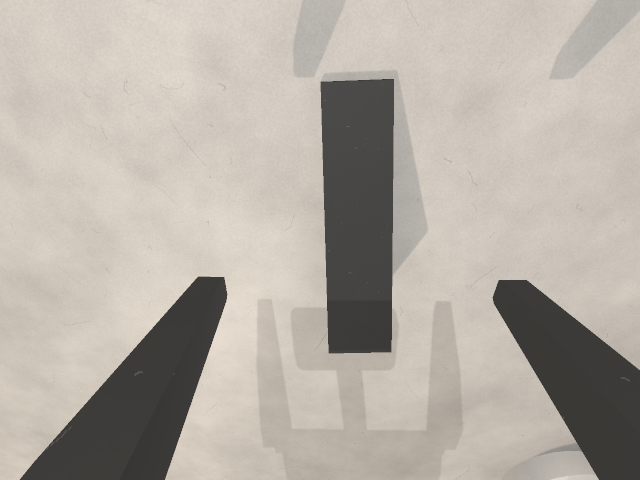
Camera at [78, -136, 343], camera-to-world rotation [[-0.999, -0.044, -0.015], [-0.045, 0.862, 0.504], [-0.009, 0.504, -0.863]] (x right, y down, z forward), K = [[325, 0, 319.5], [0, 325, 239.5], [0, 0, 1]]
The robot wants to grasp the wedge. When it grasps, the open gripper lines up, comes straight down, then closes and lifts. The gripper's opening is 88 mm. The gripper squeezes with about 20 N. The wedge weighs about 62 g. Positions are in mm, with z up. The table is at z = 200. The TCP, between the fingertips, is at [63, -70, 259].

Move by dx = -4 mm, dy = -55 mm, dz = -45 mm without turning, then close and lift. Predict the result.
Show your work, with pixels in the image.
Open fingertips: [253, 88] and [498, 90]
Their height above the table: 15 mm
Way in: clear.
Between the pads: nothing. They close 9 mm short of it.
Answer: The fingers miss it, and close on air.
